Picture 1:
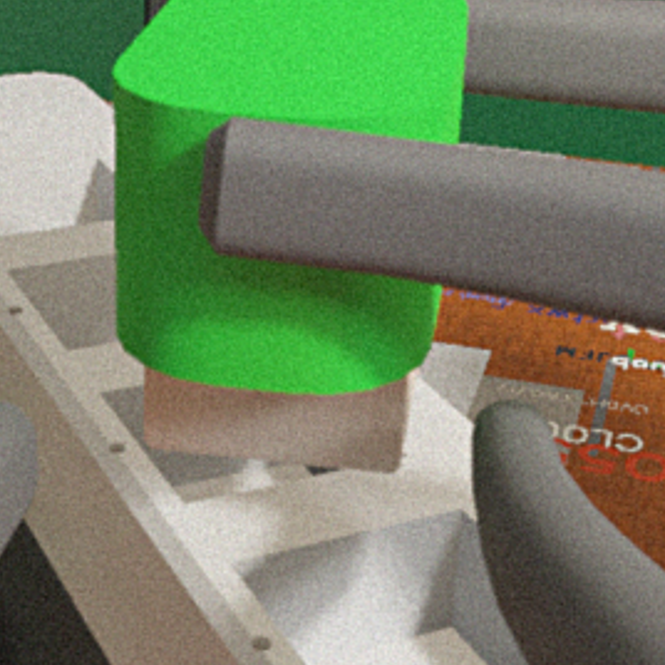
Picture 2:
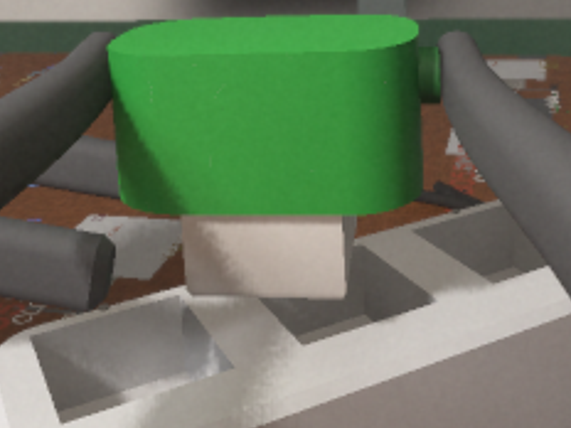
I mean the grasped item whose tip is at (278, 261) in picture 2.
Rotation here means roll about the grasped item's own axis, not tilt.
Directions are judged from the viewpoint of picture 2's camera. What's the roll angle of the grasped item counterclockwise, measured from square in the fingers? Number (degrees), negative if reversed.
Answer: -5
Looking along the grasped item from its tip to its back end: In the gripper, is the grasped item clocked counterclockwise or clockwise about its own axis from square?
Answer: counterclockwise
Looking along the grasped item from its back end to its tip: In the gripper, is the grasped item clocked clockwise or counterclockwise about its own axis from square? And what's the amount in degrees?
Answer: clockwise, 5°
